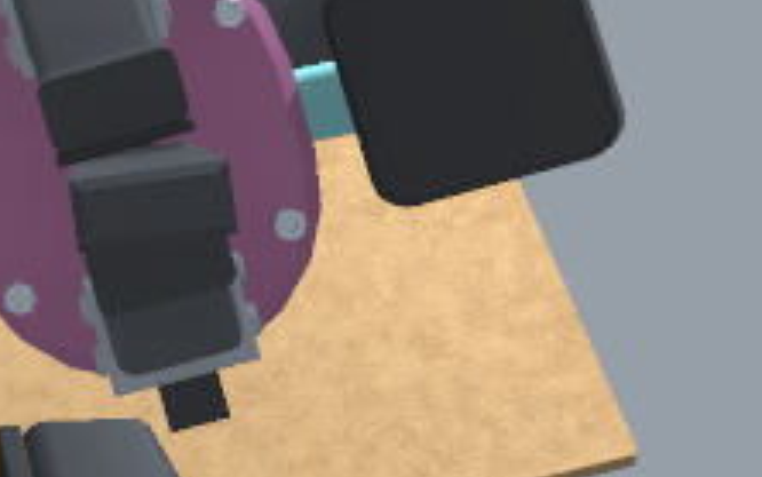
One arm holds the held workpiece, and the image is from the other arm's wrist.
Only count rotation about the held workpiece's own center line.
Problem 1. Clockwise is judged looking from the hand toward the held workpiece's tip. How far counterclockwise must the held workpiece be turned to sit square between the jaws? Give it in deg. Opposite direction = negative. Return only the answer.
-7.9
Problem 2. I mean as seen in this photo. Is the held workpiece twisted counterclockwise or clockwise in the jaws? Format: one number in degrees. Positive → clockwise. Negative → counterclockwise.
7.9
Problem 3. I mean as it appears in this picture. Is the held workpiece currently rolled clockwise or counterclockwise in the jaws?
Clockwise
